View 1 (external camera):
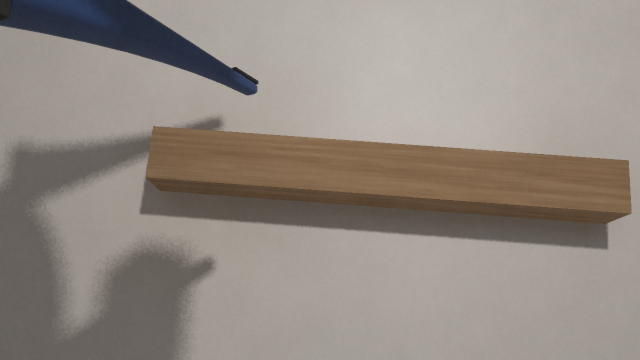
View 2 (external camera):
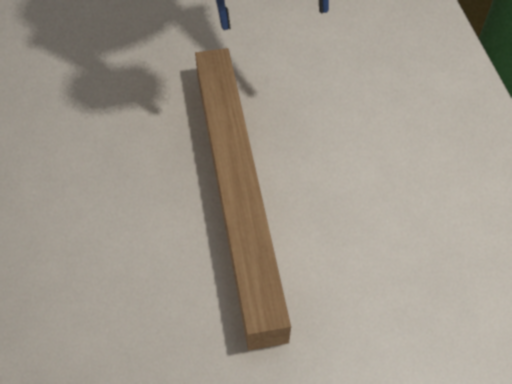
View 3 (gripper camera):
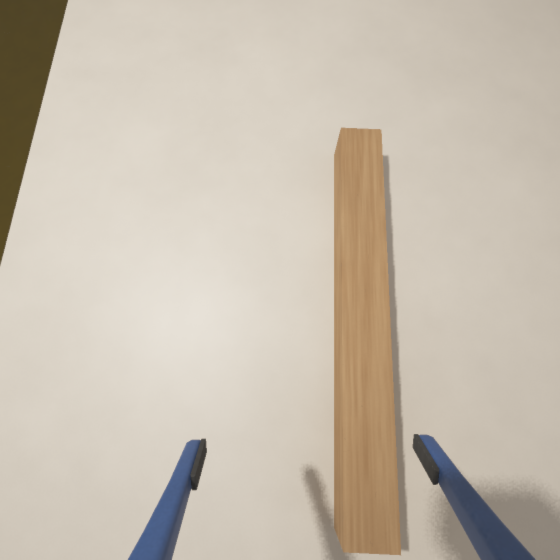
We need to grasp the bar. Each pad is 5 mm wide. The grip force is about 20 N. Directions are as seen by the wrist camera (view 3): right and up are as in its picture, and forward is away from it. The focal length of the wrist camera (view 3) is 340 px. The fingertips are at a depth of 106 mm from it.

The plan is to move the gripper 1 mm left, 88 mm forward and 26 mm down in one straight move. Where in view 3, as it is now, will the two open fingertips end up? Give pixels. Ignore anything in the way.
[238, 415] and [351, 412]

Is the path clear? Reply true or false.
false

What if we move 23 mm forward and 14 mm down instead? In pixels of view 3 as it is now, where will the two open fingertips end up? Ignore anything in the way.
[220, 451] and [388, 447]

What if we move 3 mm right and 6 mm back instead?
[213, 455] and [432, 450]
